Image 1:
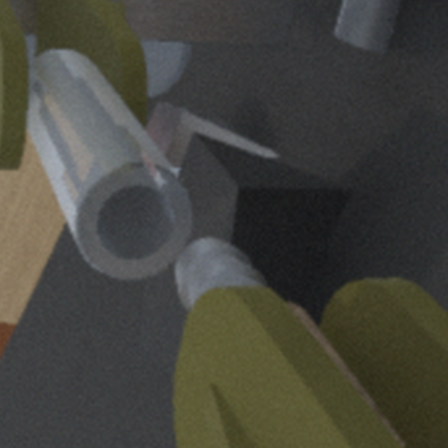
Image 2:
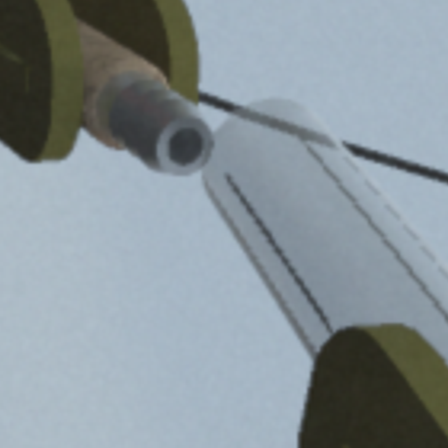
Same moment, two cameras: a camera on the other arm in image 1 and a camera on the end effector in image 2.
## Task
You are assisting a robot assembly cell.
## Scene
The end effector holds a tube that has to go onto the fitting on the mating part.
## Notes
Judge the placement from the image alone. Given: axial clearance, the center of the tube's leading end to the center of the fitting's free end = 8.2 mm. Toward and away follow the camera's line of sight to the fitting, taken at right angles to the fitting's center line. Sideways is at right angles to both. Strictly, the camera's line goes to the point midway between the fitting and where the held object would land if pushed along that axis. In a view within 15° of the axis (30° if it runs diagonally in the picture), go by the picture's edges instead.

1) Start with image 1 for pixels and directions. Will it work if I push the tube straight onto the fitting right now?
Not yet. Tilt the tube's tail end 10° to the near side, pivoting on its leading end. Move the tube 3.5 mm right and 3.8 mm to the far side. Then guide it straight on.
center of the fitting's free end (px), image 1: [204, 264]
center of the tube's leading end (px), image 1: [135, 222]
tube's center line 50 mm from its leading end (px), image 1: [64, 100]
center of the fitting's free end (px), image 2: [185, 146]
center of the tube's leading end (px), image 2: [265, 160]
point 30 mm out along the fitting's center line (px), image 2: [327, 250]
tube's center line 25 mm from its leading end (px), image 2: [359, 284]
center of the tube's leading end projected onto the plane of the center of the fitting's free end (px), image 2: [230, 137]
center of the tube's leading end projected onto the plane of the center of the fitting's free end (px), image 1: [160, 260]
